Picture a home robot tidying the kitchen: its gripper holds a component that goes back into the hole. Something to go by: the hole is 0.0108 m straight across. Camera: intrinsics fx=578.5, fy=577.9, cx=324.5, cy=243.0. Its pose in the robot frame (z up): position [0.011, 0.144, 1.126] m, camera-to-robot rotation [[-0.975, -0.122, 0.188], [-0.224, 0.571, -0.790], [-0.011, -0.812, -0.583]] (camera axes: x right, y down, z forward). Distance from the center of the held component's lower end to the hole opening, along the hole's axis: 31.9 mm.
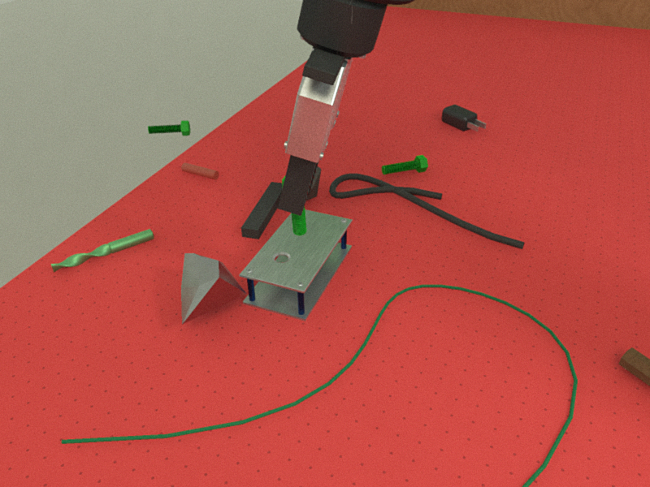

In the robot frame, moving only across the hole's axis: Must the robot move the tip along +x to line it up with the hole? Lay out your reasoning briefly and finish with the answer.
Move right ≈ -14.7 mm, along [-0.95, -0.30, 0.00]
Move farther from the camera ≈ 13.0 mm, along [0.30, -0.95, 0.00]
x: -14.7 × -0.95 + 13.0 × 0.3 = 17.9 mm
Answer: Yes
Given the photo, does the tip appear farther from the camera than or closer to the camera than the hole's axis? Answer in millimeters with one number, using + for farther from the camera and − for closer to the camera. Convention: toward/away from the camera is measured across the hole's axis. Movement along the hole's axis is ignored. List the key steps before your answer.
Tip at [299, 231], hole at [281, 257]
Gap along the axis ≈ 31.9 mm
Pushed straight in, it lands at [301, 266]
Its miss has a component of 10.4 px closer to the camera
Scale that way ≈ 0.8 px/mm
Offset = 10.4 / 0.8 = 13.0 mm
Answer: -13.0
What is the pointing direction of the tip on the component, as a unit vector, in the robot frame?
[0.00, -0.11, -0.99]
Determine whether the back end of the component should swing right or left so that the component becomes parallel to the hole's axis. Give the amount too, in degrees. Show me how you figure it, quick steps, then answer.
Tip at [299, 231]
10 mm back along its center line: [299, 220]
If it were straight, that would be at [299, 219]
The difference has a component of 0.5 px left
At about 1.42 px/mm, that's 0.5 / 1.42 = 0.4 mm
Its back end leans asin(0.4 / 10) = 2° that way, so its tip points right
Answer: Right, 2 deg
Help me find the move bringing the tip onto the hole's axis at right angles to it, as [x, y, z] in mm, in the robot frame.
[17.9, -7.9, 0.0]
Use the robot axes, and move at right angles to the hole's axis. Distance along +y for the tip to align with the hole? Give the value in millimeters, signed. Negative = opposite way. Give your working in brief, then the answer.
Move right ≈ -14.7 mm, along [-0.95, -0.30, 0.00]
Move farther from the camera ≈ 13.0 mm, along [0.30, -0.95, 0.00]
y: -14.7 × -0.3 + 13.0 × -0.95 = -7.9 mm
Answer: -7.9
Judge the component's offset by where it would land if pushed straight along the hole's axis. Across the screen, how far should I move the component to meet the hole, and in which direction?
14.7 mm to the left
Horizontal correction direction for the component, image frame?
left
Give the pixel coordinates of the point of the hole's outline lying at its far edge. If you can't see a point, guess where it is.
[281, 253]
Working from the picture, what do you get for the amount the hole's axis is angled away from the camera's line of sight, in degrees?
53 deg
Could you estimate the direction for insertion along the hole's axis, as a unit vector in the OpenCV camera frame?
[0.01, 0.81, 0.58]
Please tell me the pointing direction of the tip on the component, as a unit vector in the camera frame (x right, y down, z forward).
[0.04, 0.74, 0.67]
